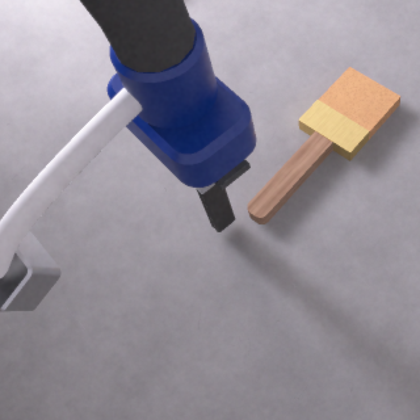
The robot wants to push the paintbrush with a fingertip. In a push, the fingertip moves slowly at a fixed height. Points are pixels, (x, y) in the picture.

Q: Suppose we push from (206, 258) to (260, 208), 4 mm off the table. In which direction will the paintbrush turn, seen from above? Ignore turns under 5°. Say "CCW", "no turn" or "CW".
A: no turn
